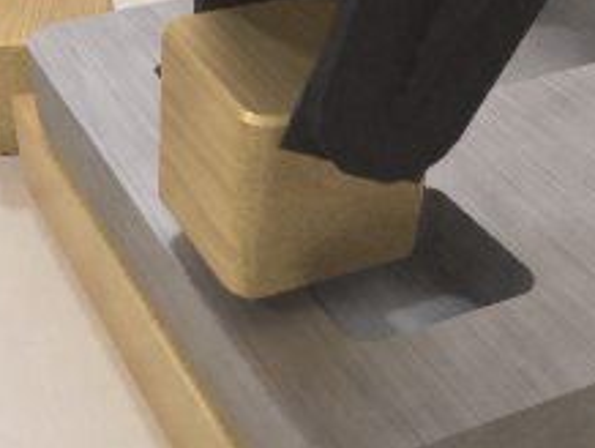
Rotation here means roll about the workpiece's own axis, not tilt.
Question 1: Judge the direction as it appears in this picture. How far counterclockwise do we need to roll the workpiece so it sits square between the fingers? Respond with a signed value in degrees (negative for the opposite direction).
-2.9

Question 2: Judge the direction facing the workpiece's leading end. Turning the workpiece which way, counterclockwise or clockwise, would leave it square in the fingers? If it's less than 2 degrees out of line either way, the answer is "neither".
counterclockwise

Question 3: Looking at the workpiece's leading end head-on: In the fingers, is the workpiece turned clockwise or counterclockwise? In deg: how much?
2.9 degrees clockwise

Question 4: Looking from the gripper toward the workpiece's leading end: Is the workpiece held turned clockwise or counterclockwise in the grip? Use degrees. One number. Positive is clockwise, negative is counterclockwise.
-2.9
